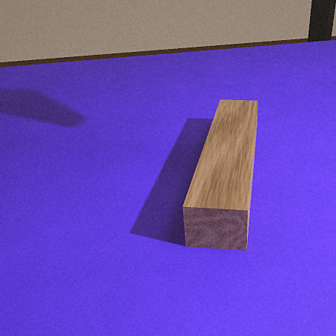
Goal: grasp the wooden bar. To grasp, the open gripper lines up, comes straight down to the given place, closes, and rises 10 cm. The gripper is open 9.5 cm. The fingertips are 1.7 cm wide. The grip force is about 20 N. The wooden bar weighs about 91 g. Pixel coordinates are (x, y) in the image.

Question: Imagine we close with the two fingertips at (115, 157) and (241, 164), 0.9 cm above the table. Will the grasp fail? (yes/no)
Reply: yes
